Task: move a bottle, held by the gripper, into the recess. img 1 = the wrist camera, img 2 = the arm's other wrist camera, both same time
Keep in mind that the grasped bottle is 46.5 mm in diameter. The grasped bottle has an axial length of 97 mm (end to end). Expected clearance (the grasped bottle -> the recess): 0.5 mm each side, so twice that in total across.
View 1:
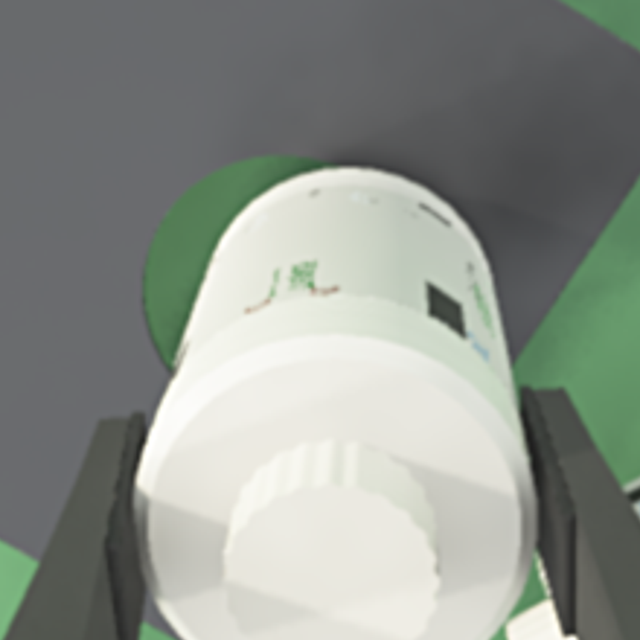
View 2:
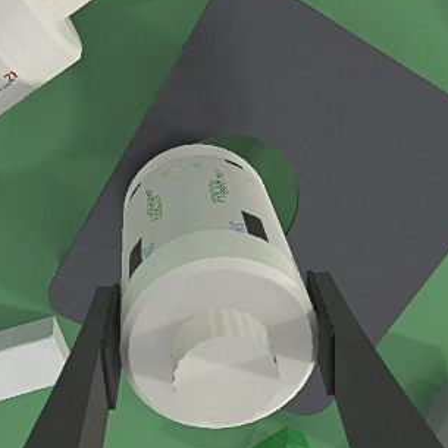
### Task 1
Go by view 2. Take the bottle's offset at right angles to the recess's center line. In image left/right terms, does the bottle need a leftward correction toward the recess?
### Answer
No
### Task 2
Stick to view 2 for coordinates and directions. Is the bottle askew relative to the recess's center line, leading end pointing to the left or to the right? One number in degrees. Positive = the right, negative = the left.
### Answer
2
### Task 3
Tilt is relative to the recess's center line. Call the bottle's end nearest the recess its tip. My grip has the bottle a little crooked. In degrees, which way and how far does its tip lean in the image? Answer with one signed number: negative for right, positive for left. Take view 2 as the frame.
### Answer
-2°
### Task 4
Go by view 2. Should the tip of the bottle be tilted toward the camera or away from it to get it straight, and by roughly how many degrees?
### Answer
Toward the camera, 3°
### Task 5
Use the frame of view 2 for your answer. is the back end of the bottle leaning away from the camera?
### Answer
no
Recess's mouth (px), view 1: (284, 298)
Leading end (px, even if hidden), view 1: (349, 307)
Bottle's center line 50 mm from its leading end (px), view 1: (341, 421)
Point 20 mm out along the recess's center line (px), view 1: (271, 333)
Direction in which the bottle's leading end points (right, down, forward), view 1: [0.04, -0.37, 0.93]
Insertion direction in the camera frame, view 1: [0.09, -0.34, 0.94]
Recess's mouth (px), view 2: (227, 204)
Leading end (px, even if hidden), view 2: (196, 212)
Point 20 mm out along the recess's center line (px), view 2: (237, 230)
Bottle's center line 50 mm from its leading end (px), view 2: (208, 282)
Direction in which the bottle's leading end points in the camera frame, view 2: [-0.08, -0.46, 0.88]
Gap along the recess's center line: 5.0 mm
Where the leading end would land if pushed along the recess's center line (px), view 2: (194, 205)
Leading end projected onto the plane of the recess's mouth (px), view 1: (351, 299)
